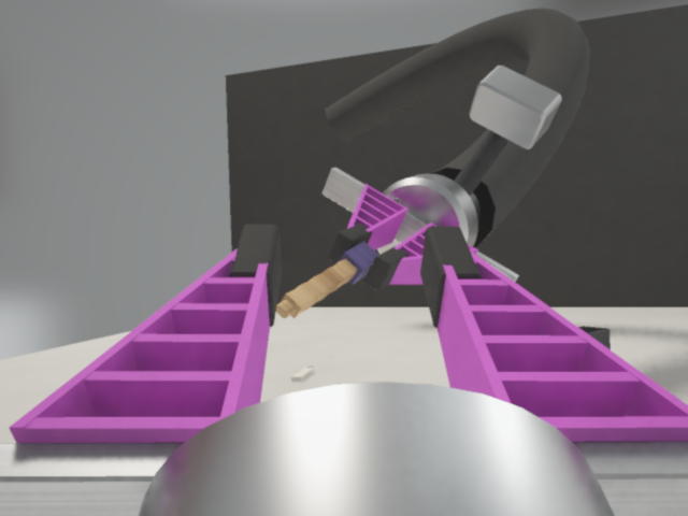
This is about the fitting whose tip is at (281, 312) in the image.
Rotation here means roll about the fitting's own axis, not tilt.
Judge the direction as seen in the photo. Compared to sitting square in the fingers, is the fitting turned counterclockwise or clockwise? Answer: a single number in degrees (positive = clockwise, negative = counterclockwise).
11
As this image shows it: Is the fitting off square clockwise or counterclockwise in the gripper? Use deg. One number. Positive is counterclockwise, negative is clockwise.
-11
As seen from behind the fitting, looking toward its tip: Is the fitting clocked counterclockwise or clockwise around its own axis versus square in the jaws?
counterclockwise
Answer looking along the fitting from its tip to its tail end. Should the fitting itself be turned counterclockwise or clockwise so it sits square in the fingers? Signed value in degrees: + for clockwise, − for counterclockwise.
-11
